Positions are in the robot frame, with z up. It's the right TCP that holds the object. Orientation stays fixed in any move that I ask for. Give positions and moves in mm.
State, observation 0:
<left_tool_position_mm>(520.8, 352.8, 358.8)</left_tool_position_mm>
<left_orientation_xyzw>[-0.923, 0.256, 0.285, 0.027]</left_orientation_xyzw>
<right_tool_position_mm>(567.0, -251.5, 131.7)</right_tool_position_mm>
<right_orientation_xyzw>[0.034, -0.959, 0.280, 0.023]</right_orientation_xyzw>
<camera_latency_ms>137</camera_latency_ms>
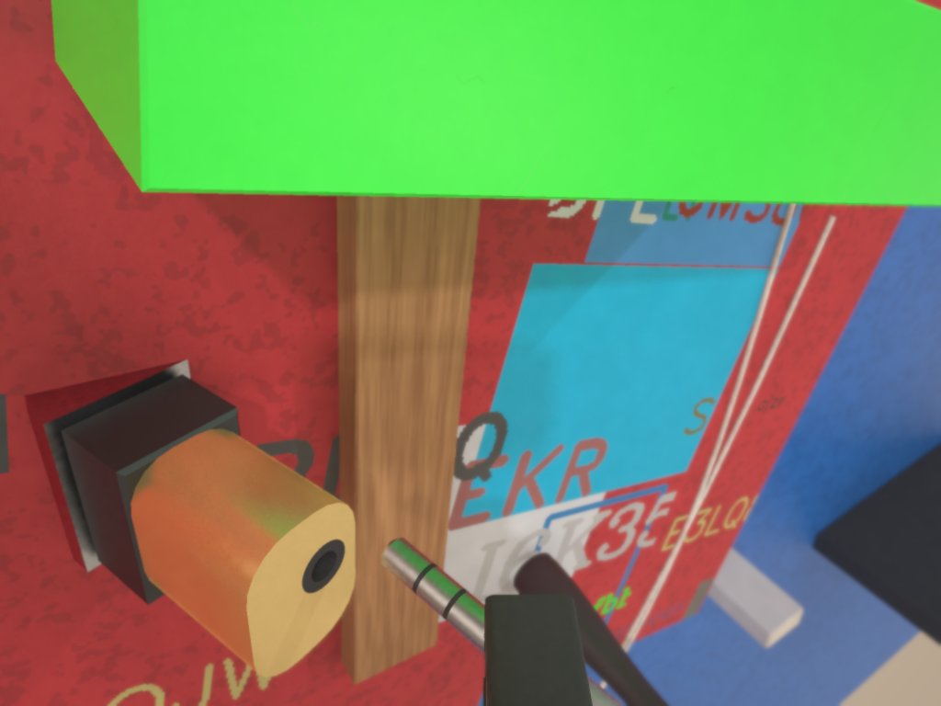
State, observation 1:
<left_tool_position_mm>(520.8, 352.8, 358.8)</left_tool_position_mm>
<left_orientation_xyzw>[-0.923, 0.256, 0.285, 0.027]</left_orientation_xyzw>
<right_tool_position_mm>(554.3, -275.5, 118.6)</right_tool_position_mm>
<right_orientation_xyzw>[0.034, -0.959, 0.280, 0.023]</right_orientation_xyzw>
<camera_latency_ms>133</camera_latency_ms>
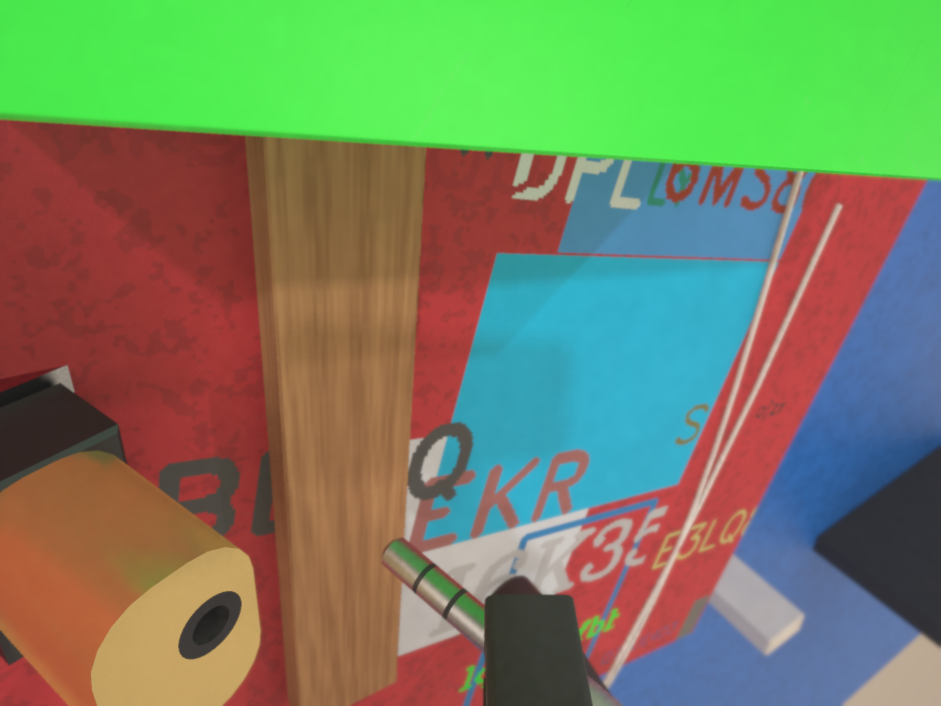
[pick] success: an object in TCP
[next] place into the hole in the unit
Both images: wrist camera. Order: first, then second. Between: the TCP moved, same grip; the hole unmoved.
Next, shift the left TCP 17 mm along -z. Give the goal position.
(520.8, 352.8, 341.8)
